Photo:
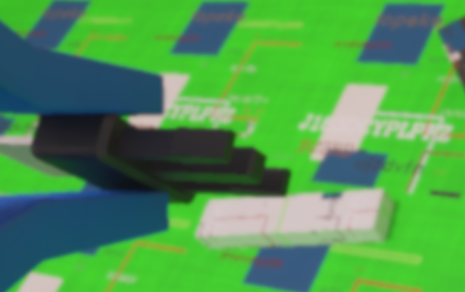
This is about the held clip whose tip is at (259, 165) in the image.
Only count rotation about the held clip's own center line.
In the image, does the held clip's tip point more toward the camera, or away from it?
Toward
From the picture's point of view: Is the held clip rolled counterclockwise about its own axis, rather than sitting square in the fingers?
No
